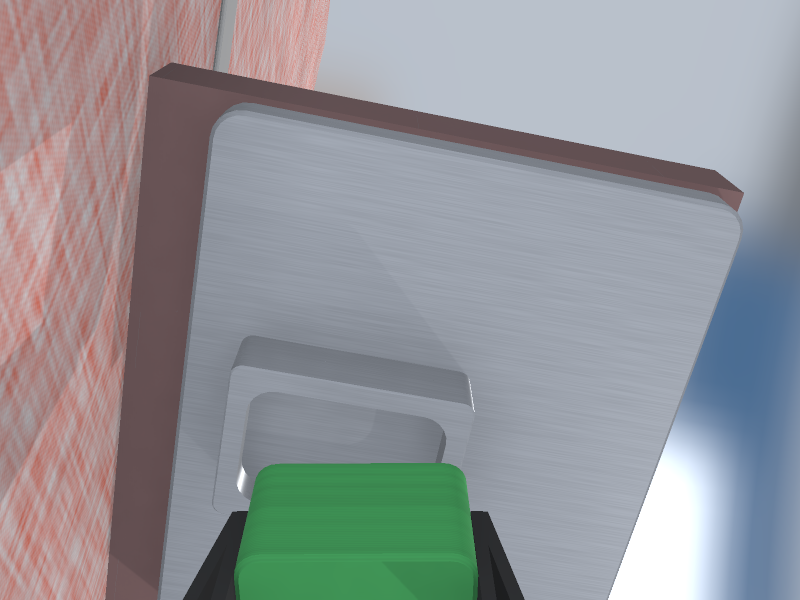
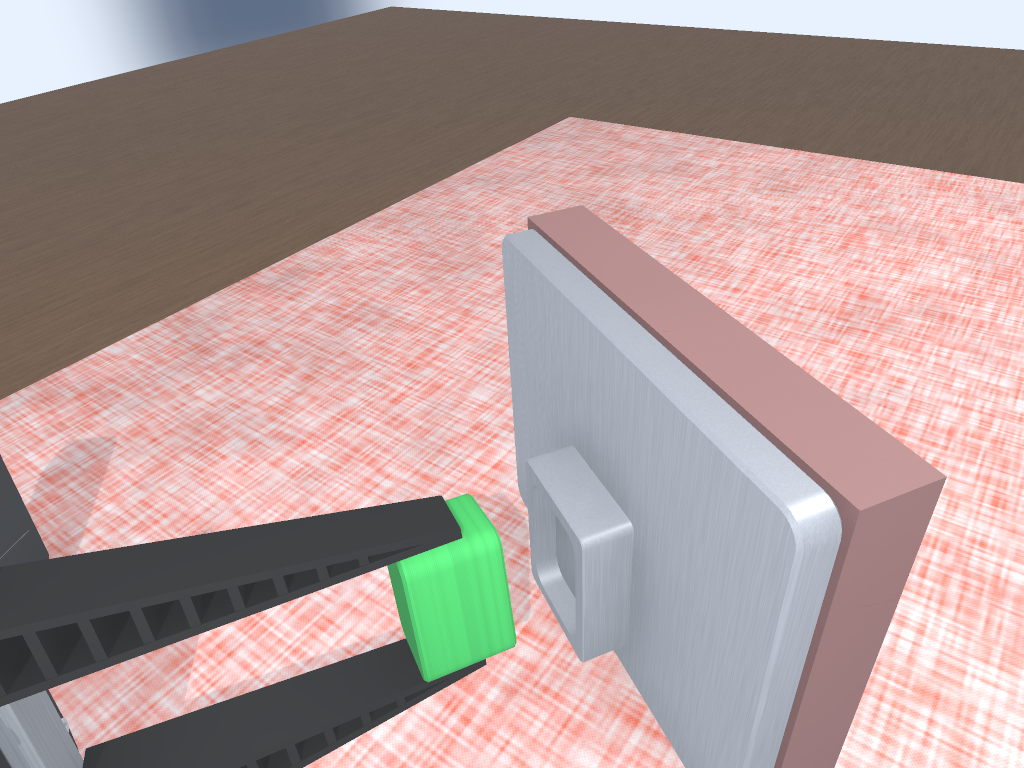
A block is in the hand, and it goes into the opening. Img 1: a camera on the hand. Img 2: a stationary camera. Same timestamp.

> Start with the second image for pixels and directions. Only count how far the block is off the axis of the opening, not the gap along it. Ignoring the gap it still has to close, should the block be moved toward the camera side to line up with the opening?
No
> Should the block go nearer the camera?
No
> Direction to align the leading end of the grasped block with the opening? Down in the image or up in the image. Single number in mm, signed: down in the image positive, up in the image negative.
4
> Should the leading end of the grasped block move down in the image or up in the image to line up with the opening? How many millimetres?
Down, 4 mm
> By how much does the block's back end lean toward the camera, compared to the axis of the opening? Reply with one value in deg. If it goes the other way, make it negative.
2
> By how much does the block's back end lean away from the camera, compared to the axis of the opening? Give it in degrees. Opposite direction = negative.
-2
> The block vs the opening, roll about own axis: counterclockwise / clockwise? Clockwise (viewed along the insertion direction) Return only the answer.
Counterclockwise
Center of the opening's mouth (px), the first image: [340, 461]
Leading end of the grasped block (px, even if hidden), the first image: [361, 515]
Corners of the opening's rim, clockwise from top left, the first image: [249, 387], [451, 421], [424, 530], [233, 499]
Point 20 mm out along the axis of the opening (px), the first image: [333, 517]
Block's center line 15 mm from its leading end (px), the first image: [359, 567]
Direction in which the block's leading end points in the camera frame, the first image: [-0.01, -0.42, 0.91]
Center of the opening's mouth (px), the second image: [553, 561]
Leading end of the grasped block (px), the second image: [492, 568]
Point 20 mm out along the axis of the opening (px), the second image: [491, 584]
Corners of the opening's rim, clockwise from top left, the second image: [531, 477], [575, 545], [575, 645], [536, 575]
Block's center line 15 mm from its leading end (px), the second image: [444, 586]
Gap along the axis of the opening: 19 mm
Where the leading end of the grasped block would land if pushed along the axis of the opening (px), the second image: [552, 547]
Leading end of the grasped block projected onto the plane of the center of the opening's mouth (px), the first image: [365, 463]
